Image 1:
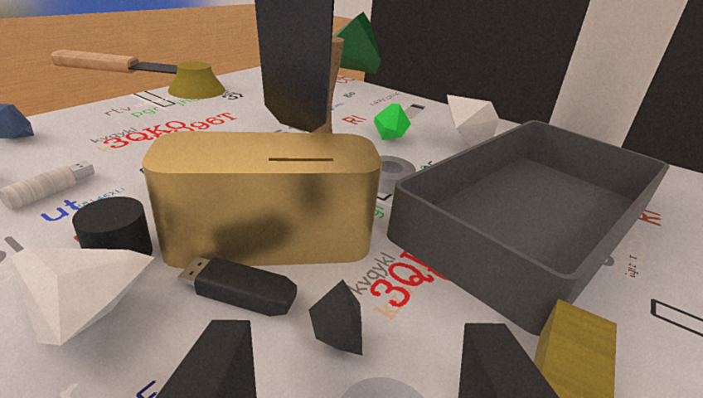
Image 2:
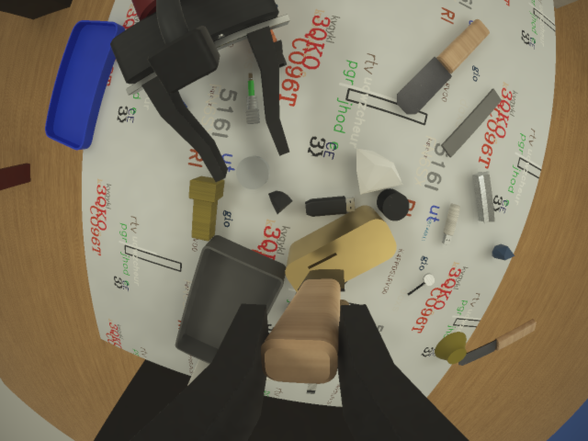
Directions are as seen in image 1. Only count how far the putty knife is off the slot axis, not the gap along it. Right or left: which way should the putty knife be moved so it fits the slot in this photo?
right
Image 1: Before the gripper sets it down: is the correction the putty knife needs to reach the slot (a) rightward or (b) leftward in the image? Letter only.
a
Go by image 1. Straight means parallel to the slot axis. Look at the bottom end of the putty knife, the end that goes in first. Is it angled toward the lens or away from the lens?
away
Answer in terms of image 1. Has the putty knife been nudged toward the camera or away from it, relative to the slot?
Away from it
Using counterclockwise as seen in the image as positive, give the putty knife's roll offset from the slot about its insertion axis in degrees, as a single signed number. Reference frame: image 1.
-27
